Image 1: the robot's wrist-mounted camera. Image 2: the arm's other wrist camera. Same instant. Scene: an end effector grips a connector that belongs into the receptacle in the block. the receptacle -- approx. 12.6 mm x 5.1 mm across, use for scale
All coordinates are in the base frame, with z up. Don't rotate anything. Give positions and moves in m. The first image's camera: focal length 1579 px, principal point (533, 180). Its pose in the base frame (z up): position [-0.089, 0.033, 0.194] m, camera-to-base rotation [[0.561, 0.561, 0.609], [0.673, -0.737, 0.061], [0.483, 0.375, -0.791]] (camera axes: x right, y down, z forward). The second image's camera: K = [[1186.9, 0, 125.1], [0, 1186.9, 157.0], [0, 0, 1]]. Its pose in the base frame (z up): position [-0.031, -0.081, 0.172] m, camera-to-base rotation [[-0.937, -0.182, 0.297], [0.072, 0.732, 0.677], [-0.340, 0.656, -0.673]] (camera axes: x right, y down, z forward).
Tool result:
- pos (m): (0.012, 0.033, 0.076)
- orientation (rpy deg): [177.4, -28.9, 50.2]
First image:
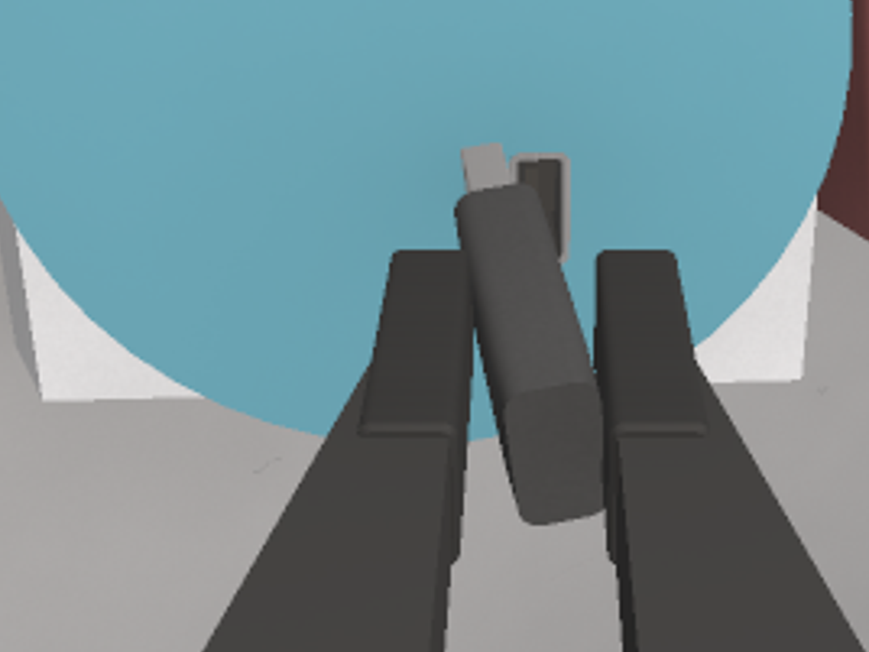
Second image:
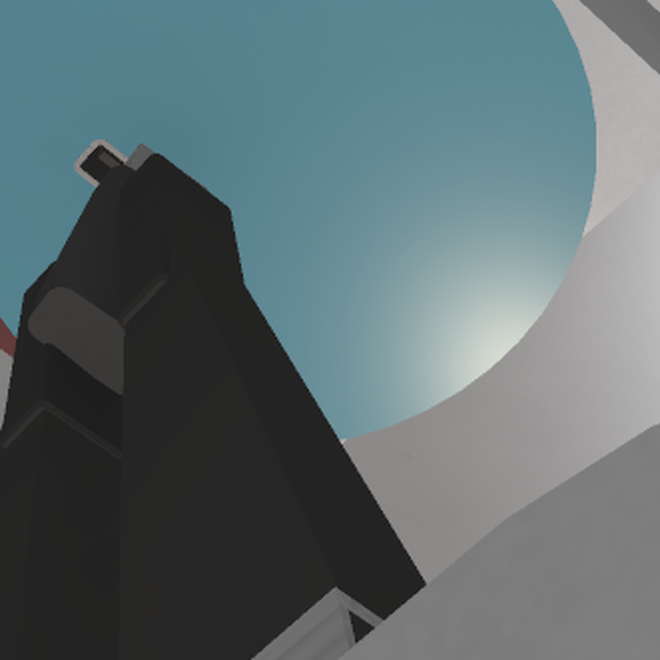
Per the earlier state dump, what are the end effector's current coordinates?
(0.012, 0.033, 0.076)
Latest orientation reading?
[177.4, -28.9, 50.2]
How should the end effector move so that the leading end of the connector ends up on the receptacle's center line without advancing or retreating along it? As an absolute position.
(0.018, 0.035, 0.079)
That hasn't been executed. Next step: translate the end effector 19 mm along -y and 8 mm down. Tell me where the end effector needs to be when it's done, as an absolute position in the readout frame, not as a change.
(0.012, 0.014, 0.068)
